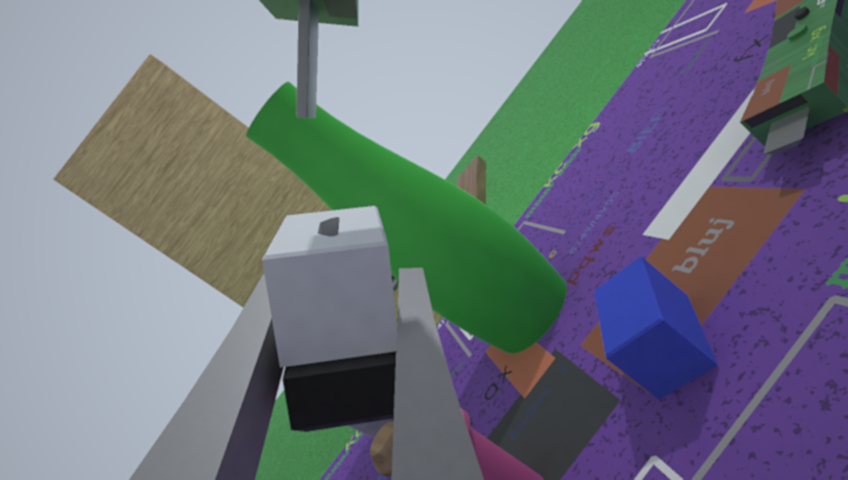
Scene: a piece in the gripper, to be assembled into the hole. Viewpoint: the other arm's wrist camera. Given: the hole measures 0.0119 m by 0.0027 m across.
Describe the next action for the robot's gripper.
Swing the piece's rear end 9.3 deg left, pivoting on its tip. Turn it 2.0 deg counterclockwise, as seen from its rear end. Move the piece 1.0 mm right and 3.3 mm away from the camera. Then push it straight in.

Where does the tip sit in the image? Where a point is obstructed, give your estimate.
(305, 117)

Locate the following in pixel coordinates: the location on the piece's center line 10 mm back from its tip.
(307, 30)

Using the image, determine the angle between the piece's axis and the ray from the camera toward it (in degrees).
89.7

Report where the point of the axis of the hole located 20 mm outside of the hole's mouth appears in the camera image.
(308, 72)

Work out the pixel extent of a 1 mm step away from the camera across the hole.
1.6

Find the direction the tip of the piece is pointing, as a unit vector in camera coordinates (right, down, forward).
[-0.07, 0.97, 0.21]

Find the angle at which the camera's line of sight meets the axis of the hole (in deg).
77.7

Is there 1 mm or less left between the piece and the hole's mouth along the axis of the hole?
no

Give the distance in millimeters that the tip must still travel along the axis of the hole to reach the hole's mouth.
14.5 mm

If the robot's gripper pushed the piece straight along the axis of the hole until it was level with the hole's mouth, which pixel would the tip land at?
(321, 232)

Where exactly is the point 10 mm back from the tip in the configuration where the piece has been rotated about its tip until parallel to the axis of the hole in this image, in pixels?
(293, 30)
